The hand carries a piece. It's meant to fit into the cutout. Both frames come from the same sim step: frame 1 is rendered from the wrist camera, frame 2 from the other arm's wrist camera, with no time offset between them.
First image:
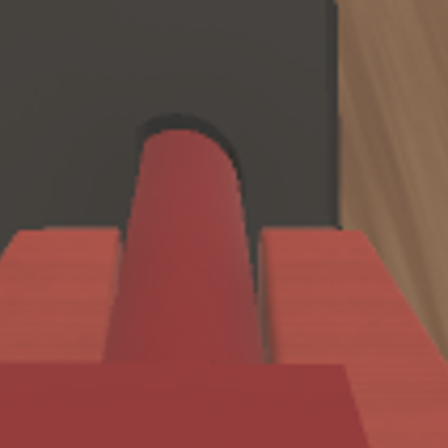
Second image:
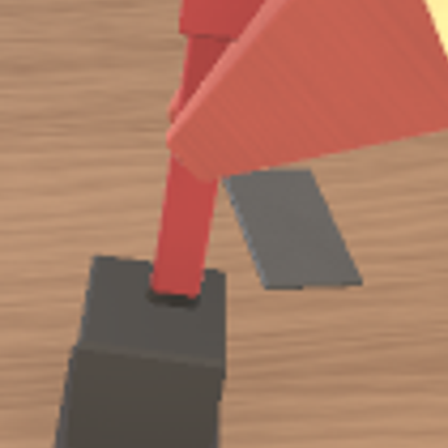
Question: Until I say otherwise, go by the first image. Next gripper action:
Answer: It's lined up and straight, so slide it straight in.
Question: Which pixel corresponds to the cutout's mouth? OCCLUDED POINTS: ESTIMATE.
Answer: (176, 182)
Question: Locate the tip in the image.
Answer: (178, 190)
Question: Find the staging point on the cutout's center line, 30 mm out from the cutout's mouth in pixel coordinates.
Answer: (170, 315)
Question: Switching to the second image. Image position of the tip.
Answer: (175, 287)
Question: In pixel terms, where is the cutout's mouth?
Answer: (173, 297)
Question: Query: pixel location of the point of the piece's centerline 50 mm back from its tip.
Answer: (216, 33)
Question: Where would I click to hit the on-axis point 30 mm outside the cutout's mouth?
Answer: (196, 153)
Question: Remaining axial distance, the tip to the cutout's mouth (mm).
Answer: 2.1 mm
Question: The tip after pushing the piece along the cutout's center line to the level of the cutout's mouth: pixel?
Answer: (173, 296)
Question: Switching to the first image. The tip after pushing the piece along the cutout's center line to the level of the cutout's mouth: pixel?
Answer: (179, 184)
